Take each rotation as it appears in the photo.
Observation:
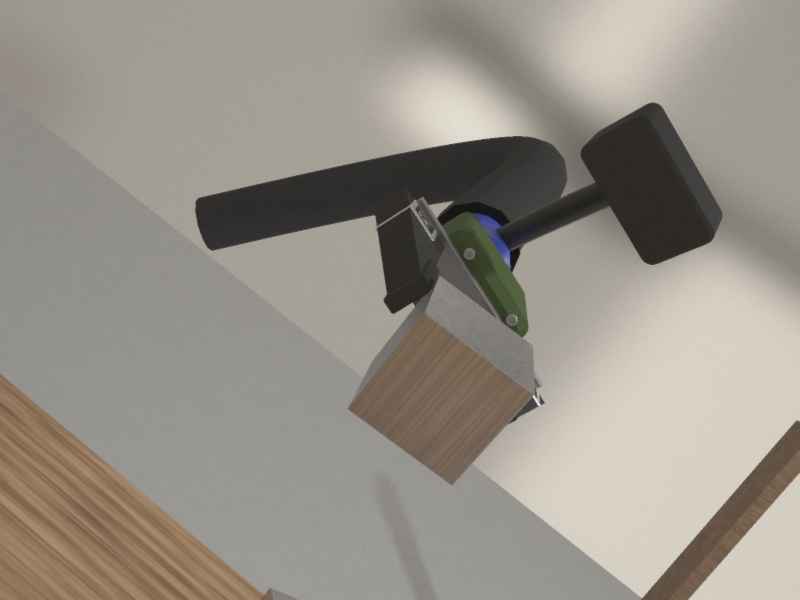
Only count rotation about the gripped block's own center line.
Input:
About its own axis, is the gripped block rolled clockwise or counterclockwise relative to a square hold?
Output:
counterclockwise
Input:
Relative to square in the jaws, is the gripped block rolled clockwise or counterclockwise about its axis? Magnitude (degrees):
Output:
20° counterclockwise
